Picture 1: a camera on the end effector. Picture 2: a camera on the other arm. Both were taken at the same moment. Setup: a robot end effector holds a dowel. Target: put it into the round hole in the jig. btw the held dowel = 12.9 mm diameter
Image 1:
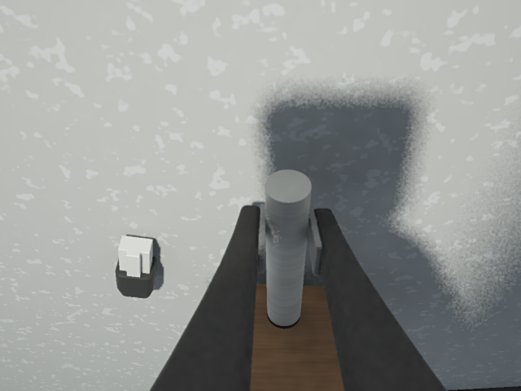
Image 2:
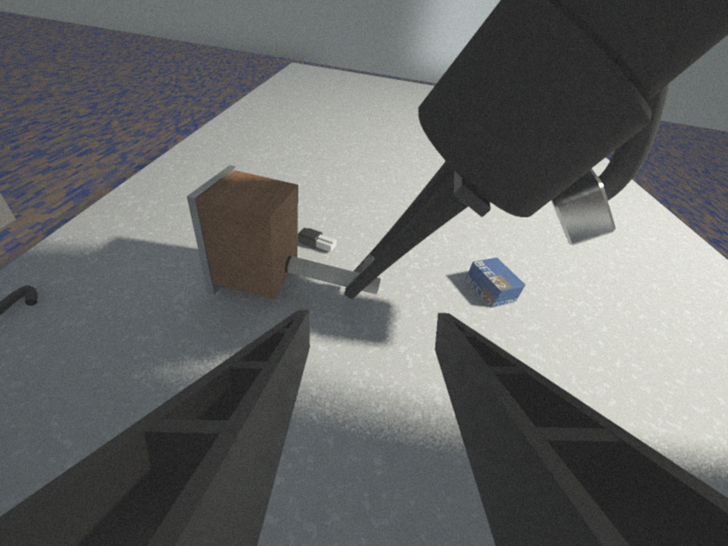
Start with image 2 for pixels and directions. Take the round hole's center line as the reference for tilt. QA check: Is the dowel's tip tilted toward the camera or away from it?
The tip is tilted 3° toward the camera.
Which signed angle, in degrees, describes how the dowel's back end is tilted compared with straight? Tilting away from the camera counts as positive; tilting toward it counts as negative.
+3°
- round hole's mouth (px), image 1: [283, 312]
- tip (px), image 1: [283, 310]
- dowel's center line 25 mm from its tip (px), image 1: [285, 274]
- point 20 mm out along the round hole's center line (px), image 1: [286, 286]
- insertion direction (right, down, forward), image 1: [-0.02, 0.66, 0.75]
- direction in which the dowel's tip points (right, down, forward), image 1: [0.02, 0.69, 0.72]
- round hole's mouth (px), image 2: [288, 263]
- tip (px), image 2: [290, 264]
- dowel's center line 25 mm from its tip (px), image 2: [323, 272]
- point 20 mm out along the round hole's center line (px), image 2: [313, 270]
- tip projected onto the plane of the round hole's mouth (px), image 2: [288, 263]
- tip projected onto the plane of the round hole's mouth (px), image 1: [283, 313]
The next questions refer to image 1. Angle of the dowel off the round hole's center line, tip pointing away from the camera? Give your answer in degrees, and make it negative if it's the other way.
-2
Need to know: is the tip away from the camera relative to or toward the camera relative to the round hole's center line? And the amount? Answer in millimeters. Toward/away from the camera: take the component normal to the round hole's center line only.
toward, 0.2 mm
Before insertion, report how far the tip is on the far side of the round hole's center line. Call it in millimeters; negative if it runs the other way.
-0.2
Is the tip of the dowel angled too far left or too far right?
Too far right
